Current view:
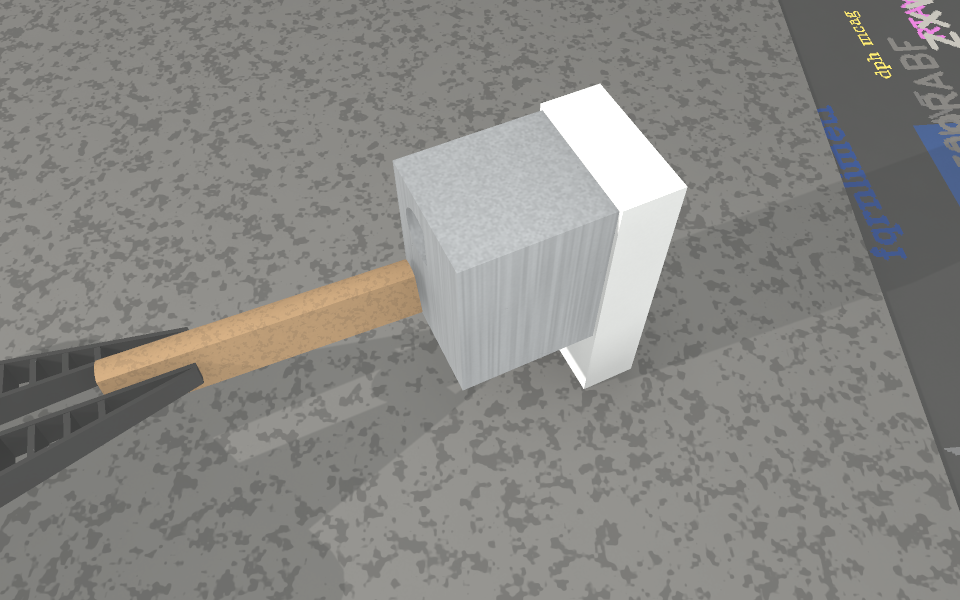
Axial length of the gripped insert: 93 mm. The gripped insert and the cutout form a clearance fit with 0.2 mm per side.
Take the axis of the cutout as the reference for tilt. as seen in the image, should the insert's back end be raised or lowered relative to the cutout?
it should be lowered.
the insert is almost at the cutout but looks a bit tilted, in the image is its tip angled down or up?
its tip is angled down.
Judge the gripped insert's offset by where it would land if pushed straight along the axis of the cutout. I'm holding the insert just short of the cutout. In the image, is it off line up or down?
down
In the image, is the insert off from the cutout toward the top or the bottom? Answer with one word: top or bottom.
bottom
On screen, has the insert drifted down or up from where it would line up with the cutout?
Down
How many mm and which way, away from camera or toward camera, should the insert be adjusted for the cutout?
21.9 mm toward the camera.
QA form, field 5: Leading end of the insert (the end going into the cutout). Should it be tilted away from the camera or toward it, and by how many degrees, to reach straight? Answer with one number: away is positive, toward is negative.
2°
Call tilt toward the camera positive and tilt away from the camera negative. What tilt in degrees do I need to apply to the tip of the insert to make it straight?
-2°
